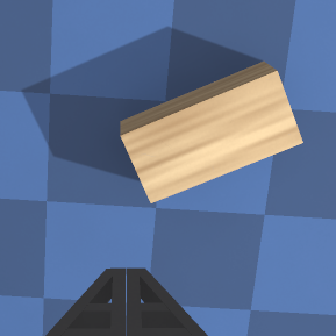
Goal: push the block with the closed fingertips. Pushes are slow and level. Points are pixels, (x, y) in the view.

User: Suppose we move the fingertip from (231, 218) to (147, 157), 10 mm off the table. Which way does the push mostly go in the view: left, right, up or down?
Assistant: left

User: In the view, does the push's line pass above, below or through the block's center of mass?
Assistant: Below it

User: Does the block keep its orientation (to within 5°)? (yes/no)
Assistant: no
